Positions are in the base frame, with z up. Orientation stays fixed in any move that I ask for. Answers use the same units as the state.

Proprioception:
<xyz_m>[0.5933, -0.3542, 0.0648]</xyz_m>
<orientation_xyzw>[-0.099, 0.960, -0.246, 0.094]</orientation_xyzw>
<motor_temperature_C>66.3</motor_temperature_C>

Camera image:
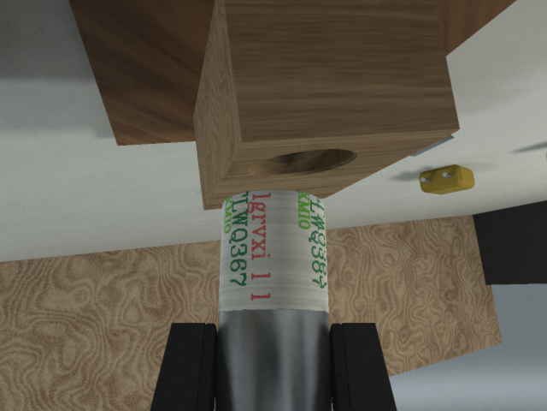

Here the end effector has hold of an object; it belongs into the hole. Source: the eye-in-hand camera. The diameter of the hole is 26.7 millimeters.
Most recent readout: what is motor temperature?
66.3 C

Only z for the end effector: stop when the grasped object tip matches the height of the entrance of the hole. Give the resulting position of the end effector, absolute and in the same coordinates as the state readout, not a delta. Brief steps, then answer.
Now at [0.5933, -0.3542, 0.0648]
Move by [0.0000, 0.0000, -0.0095]
x: 0.5933 + 0.0000 = 0.5933
y: -0.3542 + 0.0000 = -0.3542
z: 0.0648 - 0.0095 = 0.0553
Final answer: [0.5933, -0.3542, 0.0553]
